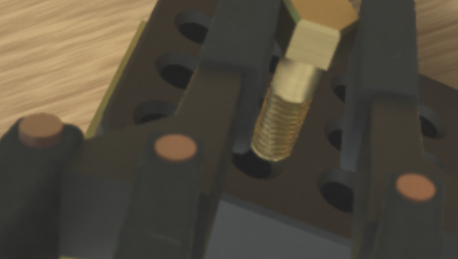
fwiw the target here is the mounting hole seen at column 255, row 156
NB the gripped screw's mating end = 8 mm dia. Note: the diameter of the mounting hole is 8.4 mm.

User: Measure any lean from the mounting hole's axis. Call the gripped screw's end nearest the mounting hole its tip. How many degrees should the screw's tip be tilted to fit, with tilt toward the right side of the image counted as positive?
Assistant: -6°
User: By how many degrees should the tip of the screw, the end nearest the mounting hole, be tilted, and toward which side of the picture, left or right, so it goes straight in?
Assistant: 6° to the left
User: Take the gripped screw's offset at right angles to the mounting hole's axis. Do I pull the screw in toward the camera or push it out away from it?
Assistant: Push it out away from the camera, 8.3 mm.
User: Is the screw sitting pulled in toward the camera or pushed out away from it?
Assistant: Pulled in toward the camera, 8.3 mm.
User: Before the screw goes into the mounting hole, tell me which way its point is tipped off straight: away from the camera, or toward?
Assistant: Away
